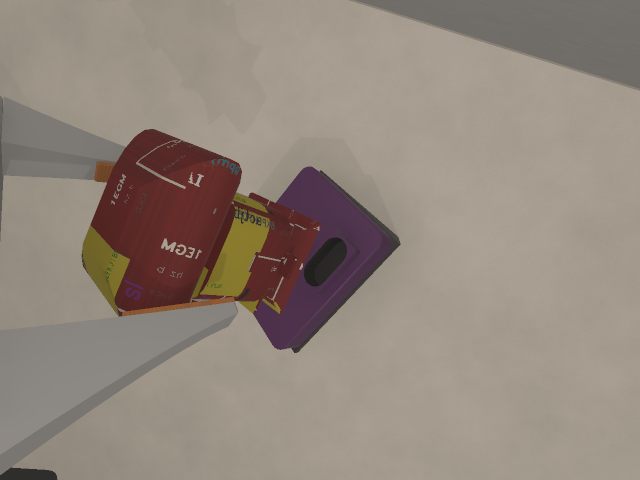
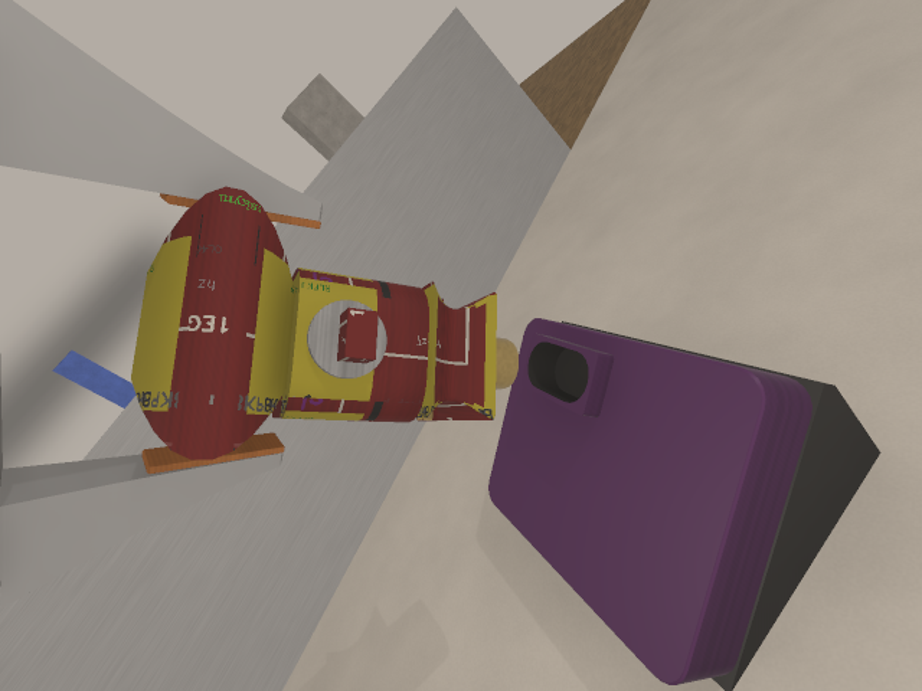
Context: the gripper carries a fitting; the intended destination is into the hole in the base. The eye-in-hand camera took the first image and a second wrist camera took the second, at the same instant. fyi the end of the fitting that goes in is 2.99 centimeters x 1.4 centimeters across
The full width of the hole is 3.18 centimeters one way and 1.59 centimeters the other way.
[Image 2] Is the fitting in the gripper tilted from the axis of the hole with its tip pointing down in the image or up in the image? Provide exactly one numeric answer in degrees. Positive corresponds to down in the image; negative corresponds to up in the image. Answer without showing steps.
-2.8
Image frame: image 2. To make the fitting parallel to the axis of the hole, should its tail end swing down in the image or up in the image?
Up
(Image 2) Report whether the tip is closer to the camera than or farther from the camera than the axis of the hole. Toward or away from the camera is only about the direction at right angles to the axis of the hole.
Closer
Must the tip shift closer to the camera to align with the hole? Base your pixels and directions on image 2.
No
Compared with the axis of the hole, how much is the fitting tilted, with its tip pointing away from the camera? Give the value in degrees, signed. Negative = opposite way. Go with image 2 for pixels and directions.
0.8
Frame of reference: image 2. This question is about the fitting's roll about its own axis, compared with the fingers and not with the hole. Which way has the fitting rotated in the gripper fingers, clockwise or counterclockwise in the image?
Counterclockwise
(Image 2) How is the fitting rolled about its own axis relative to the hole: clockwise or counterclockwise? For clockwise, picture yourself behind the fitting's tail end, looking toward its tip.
Counterclockwise
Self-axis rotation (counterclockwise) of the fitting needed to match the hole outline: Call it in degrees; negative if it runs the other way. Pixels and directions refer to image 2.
-19.1
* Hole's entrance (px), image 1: (324, 261)
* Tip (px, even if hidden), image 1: (293, 259)
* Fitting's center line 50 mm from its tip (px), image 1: (210, 240)
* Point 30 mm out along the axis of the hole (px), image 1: (293, 254)
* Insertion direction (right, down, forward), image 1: [0.52, 0.18, 0.83]
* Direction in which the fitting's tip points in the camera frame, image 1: [0.56, 0.20, 0.80]
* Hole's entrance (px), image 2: (555, 370)
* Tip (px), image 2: (491, 366)
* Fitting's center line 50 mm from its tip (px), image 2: (316, 350)
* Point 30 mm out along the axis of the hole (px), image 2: (472, 357)
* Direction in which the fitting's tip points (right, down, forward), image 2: [0.90, 0.11, 0.42]
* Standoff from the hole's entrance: 25 mm
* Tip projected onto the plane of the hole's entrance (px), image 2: (560, 377)
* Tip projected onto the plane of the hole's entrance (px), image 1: (319, 264)
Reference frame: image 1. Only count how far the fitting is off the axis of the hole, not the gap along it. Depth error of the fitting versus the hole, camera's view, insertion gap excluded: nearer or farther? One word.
farther
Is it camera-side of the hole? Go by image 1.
No.
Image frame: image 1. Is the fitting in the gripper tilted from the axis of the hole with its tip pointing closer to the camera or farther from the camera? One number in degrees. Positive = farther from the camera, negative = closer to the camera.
-2.9
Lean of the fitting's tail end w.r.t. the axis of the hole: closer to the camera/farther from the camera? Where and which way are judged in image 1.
Farther
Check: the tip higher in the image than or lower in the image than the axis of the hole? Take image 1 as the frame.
Lower
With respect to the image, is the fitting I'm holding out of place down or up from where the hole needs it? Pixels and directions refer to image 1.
down
